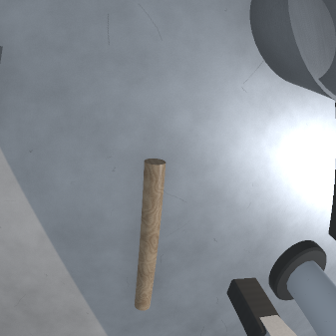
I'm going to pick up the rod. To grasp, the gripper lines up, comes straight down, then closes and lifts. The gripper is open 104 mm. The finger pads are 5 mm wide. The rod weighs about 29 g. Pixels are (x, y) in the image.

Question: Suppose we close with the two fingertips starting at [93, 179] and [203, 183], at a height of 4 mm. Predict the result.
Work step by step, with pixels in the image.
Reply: Way in: clear.
The fingers overlap it by 15 mm from their tips.
Width at the pads: 18 mm
Once gripped, the pads press on it head-on.
Weight: about 29 g
Center of mass: [148, 245], 66 mm horizontally from the middle of where it's gripped
The pads can hold that.
Answer: It's held firmly, and lifts cleanly.
